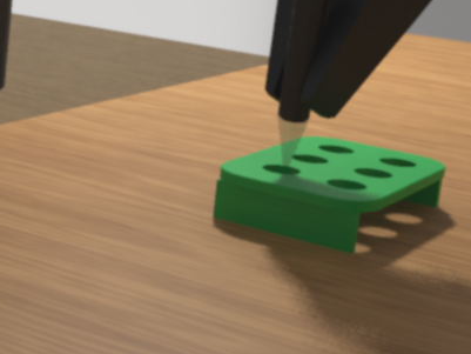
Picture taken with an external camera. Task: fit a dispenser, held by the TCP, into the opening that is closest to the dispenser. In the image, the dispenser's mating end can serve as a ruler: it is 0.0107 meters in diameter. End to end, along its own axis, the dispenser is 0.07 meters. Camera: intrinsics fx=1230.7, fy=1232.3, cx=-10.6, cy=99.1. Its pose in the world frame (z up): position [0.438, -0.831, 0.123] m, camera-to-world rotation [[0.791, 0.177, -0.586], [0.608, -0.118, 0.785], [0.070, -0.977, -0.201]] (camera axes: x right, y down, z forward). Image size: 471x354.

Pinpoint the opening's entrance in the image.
(281,169)

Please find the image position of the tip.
(286,165)

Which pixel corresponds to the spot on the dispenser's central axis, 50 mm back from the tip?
(306,30)

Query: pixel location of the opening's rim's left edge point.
(262,167)

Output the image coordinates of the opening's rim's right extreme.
(300,171)

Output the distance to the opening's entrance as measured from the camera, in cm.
45.2 cm

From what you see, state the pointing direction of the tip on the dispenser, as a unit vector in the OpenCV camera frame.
[-0.06, 0.95, 0.32]

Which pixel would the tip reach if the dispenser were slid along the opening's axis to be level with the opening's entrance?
(285,168)

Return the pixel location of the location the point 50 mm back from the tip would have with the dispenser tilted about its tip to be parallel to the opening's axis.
(302,26)

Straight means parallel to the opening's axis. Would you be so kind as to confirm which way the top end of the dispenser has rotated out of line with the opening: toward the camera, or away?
Toward

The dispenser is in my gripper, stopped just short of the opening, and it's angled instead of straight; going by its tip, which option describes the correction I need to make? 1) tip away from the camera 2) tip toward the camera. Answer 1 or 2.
2

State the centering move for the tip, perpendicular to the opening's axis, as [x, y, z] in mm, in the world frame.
[-0.7, -2.1, 0.0]

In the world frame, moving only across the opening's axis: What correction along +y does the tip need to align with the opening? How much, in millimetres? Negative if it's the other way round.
-2.1

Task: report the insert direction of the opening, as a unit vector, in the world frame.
[0.00, 0.00, -1.00]

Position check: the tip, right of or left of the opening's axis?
right

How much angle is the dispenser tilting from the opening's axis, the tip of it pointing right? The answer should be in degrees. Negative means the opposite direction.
-2

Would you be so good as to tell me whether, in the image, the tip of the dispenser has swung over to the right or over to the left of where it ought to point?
It has swung 2° over to the left.

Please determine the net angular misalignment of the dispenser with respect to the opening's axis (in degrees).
7°
